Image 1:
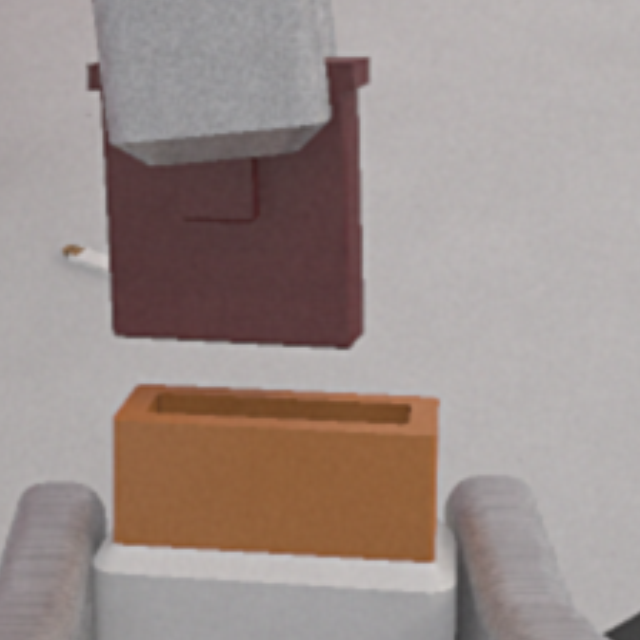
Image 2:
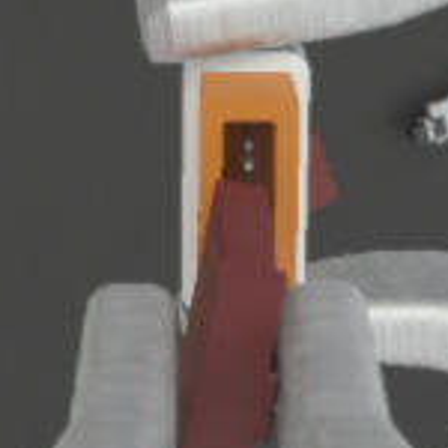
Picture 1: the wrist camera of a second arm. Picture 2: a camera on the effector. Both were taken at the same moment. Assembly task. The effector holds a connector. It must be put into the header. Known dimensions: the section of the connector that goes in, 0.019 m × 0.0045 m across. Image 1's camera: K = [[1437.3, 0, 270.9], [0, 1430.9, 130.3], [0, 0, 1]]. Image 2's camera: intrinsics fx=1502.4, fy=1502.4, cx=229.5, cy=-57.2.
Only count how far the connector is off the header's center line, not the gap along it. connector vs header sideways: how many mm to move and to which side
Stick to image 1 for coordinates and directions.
3 mm, right
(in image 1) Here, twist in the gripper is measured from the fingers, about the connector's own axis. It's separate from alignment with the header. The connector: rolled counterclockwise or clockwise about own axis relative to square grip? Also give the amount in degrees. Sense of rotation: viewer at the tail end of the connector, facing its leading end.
clockwise, 11 degrees
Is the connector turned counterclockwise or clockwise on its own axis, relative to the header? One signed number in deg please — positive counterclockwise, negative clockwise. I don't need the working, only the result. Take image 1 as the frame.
-10
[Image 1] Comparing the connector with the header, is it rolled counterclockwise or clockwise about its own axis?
clockwise
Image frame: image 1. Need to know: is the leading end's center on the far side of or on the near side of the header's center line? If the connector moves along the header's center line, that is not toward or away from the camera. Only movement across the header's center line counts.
far side
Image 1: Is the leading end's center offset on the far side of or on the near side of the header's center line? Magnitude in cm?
far side, 0.3 cm
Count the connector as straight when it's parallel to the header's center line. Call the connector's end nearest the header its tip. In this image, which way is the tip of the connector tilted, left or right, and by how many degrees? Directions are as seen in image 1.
Right, 2 degrees
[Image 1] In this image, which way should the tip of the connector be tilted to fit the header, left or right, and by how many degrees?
Left, 2 degrees
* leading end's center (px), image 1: (237, 336)
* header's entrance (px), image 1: (279, 408)
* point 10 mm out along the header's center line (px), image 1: (280, 277)
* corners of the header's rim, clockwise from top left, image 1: (158, 392), (411, 404), (409, 425), (144, 412)
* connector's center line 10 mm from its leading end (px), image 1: (232, 207)
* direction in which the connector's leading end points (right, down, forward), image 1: [0.03, 0.99, 0.13]
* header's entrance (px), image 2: (248, 224)
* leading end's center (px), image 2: (220, 281)
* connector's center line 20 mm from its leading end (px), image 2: (226, 396)
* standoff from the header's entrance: 0.5 cm
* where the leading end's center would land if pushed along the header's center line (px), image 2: (220, 261)
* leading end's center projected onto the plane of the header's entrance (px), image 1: (237, 396)
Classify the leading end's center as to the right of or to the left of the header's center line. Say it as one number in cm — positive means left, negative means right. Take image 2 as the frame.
0.3
